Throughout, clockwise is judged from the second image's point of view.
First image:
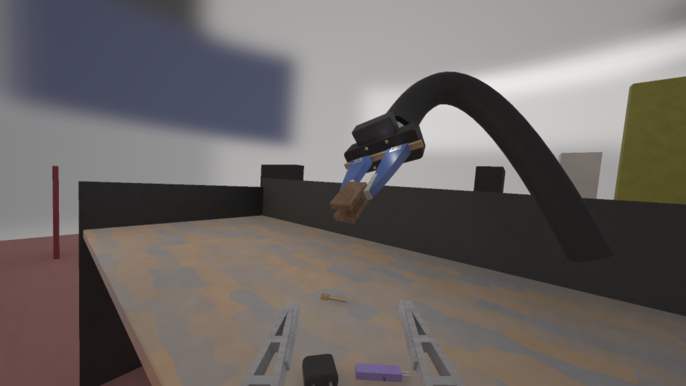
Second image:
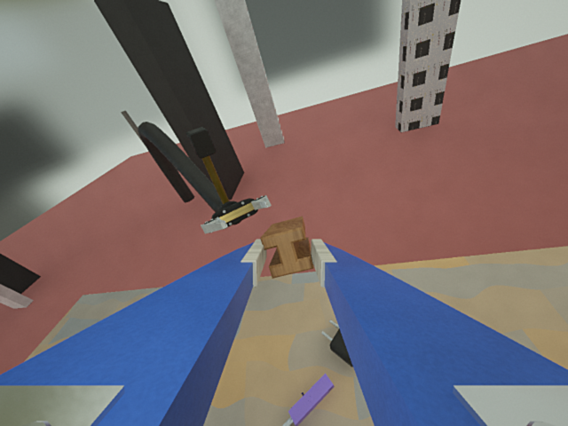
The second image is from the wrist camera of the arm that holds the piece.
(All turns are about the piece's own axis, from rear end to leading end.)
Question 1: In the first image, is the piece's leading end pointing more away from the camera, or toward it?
Toward
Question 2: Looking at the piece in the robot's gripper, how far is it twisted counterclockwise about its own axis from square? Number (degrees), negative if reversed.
16
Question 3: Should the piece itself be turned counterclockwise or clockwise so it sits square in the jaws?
Clockwise
